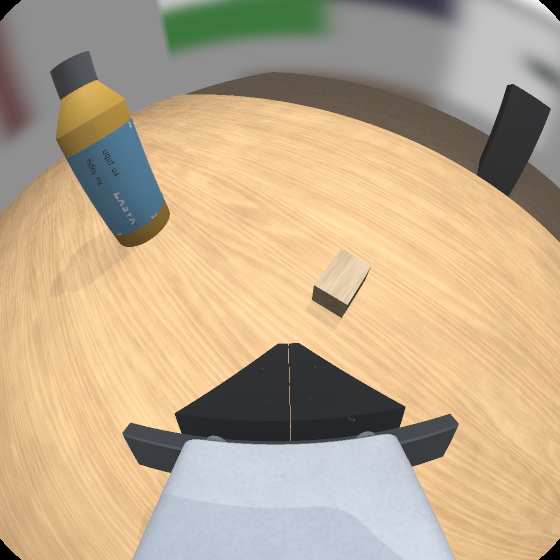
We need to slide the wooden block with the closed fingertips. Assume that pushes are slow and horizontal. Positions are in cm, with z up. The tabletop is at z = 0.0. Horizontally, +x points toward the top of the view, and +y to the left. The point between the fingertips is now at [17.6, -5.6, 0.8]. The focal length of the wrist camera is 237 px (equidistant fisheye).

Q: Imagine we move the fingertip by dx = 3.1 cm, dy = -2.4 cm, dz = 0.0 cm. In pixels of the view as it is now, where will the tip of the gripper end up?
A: [331, 297]

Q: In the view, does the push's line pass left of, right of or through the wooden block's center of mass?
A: Through it

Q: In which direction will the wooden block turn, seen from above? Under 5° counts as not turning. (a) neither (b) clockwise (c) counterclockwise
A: a

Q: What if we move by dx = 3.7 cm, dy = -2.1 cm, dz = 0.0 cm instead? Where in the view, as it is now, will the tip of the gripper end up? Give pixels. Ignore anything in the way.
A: [326, 288]

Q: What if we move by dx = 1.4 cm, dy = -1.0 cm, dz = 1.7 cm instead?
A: [310, 314]
